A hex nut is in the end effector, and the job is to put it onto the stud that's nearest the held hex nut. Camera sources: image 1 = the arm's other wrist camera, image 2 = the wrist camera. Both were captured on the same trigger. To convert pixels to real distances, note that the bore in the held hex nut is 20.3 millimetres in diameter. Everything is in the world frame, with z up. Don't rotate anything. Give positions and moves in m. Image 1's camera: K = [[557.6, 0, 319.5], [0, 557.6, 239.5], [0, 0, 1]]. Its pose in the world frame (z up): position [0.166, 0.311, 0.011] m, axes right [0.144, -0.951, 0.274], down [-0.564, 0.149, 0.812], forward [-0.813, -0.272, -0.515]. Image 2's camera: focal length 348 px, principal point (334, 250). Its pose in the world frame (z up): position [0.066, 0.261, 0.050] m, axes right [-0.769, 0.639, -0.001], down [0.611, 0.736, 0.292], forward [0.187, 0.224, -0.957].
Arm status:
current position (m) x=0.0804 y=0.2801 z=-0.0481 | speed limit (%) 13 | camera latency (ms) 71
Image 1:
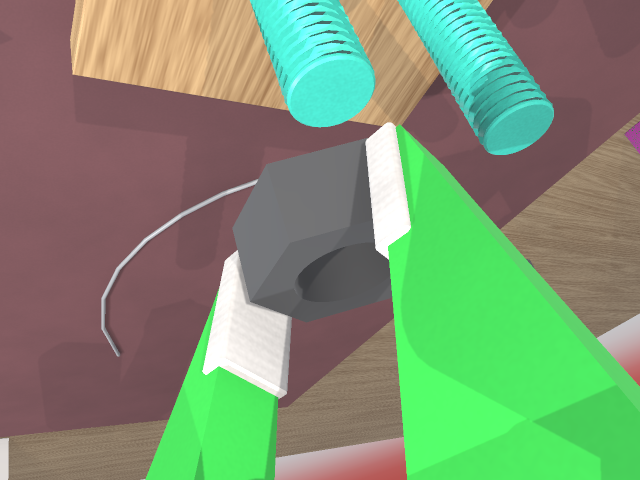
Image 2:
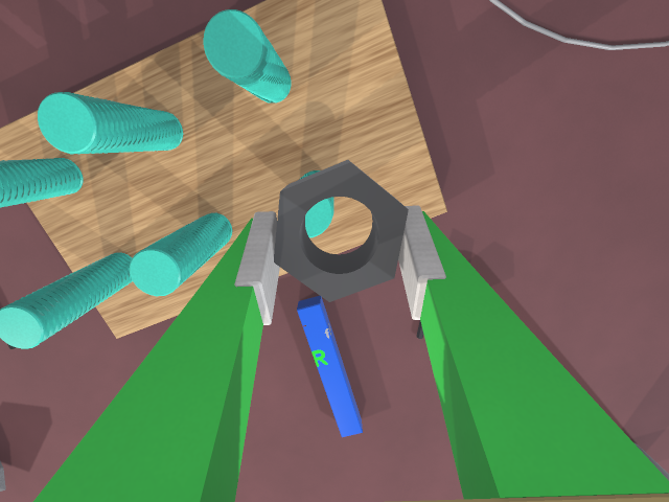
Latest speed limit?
13%

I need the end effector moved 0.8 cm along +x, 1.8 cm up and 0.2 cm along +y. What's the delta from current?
x=0.0080 y=0.0020 z=0.0180
